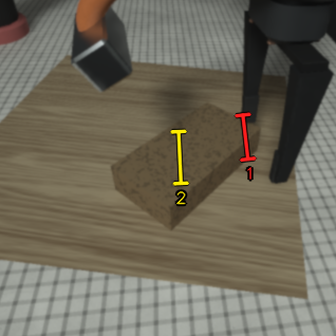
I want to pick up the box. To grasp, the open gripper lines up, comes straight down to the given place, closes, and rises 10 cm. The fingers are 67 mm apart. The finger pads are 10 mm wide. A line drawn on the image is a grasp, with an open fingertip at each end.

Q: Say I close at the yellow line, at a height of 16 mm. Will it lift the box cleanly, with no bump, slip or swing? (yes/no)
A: no
